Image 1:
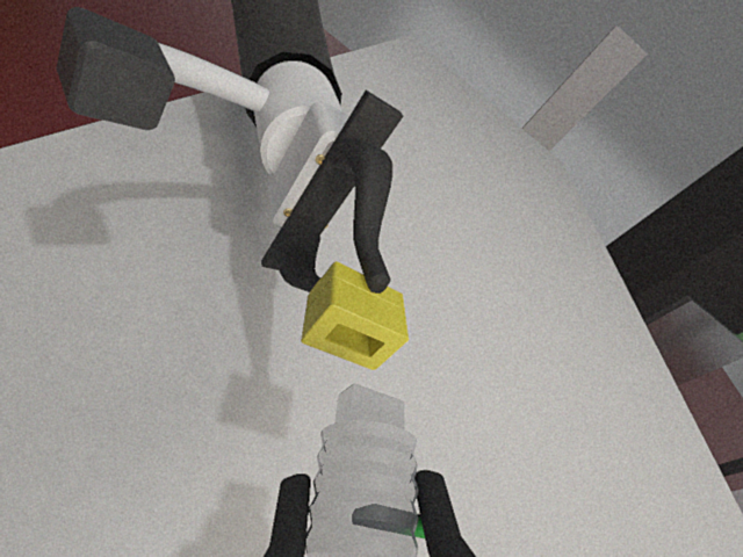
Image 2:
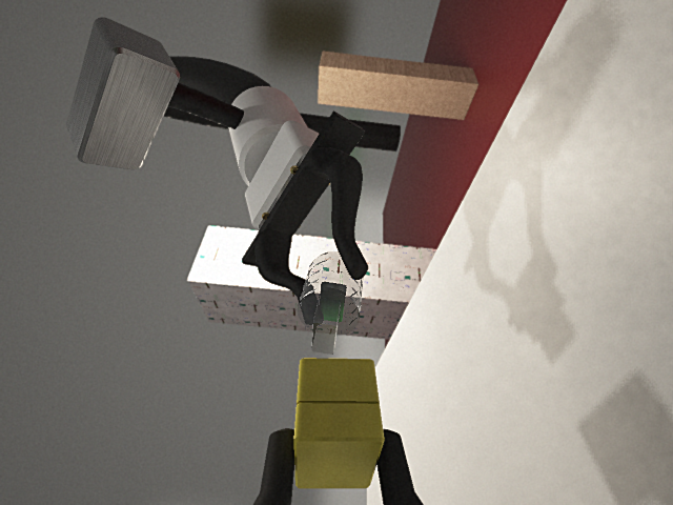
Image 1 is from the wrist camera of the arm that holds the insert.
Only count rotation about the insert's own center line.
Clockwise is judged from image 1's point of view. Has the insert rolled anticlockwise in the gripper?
No
